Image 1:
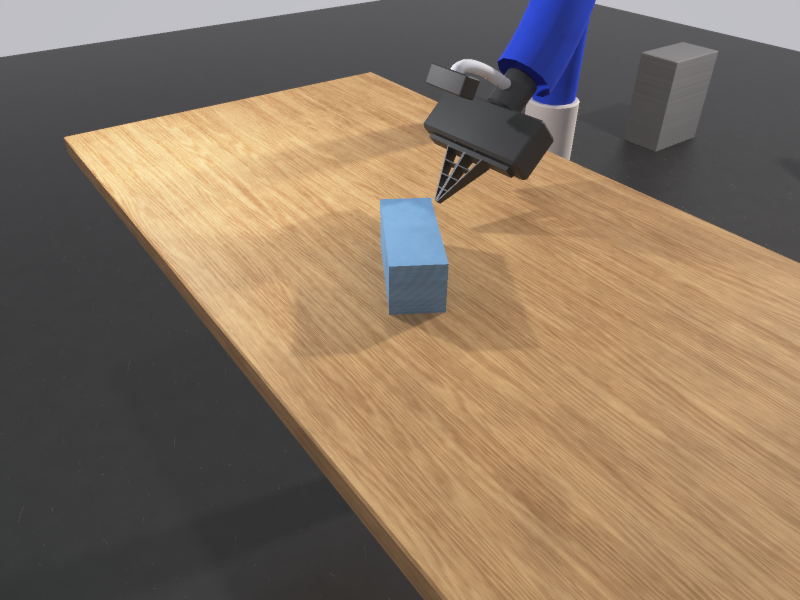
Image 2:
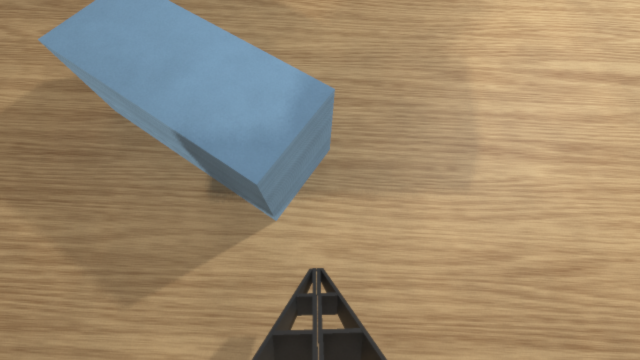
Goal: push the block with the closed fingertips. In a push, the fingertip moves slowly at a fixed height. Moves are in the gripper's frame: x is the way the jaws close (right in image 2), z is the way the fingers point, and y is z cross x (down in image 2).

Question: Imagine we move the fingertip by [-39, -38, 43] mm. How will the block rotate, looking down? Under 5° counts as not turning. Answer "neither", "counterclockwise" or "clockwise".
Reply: neither

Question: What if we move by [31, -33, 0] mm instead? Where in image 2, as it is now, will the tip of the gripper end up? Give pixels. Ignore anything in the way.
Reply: [395, 209]

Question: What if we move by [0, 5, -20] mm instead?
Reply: [317, 323]

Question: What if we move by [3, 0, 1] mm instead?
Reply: [323, 273]

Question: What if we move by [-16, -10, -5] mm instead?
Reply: [277, 266]

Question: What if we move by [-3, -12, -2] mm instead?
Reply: [308, 255]

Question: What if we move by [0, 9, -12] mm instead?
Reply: [316, 312]
